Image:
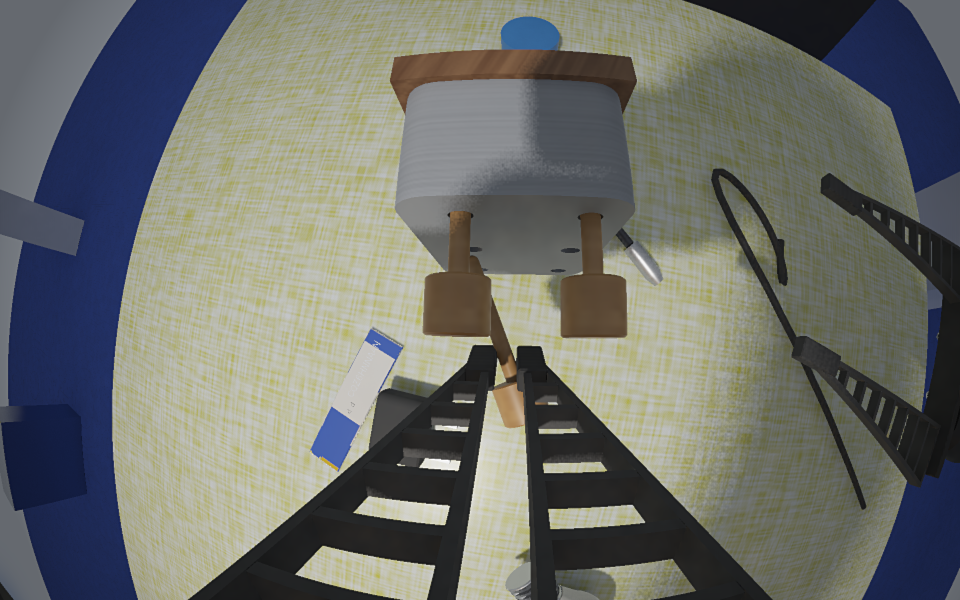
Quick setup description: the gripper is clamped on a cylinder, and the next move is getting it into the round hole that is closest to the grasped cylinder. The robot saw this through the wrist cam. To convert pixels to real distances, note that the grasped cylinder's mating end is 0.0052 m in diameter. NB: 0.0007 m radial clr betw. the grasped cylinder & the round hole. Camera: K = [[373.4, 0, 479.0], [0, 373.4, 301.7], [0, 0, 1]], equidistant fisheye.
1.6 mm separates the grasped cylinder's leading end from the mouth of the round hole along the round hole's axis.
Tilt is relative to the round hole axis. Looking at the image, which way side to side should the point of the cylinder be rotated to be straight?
Right
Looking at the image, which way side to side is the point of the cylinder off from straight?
Left
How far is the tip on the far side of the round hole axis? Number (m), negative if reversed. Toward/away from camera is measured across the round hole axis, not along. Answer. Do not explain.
0.003
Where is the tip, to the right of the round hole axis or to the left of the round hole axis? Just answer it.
Left
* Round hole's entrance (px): [473, 249]
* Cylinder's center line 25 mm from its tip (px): [494, 326]
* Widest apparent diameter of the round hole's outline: 20 px
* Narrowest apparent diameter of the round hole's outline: 5 px
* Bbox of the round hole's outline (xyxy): [463, 246, 482, 251]
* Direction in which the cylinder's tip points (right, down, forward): [-0.34, -0.93, 0.14]
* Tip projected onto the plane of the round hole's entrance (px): [469, 251]
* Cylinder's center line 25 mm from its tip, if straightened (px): [467, 330]
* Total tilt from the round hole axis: 21 deg
